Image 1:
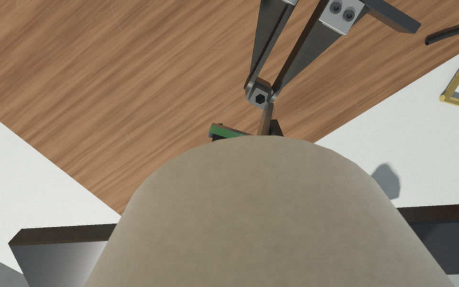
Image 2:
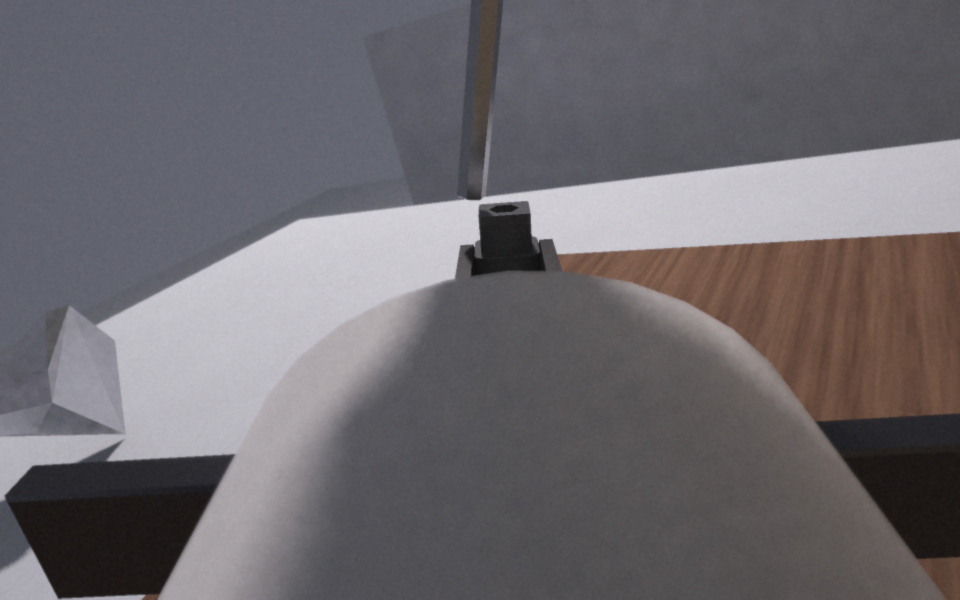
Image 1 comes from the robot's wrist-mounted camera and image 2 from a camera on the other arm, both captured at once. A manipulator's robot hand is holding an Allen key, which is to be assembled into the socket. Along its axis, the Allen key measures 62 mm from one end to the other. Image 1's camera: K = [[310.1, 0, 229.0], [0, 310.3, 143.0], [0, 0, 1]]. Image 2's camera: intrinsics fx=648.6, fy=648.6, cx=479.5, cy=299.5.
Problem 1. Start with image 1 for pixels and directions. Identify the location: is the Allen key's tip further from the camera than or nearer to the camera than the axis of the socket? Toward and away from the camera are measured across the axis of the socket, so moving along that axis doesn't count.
Further
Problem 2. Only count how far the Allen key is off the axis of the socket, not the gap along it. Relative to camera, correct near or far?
Near
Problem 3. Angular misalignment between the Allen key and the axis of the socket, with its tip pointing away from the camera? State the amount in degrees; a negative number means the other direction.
6
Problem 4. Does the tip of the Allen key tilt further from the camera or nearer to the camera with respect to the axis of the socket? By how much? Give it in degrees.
6 degrees further
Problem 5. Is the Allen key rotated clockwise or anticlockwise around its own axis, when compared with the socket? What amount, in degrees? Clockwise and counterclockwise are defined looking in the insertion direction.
12 degrees anticlockwise
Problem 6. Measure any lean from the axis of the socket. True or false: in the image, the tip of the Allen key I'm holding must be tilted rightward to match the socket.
False
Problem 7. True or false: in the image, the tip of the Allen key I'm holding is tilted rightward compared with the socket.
True
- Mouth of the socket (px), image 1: (260, 99)
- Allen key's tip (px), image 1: (270, 106)
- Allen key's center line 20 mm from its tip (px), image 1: (267, 117)
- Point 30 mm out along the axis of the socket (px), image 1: (264, 117)
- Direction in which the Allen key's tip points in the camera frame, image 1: [0.17, -0.36, 0.92]
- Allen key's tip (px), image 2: (471, 197)
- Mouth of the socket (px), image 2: (504, 208)
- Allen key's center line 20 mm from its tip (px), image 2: (479, 94)
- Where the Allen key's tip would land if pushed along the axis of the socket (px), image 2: (472, 209)
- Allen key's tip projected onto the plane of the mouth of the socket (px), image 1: (269, 105)
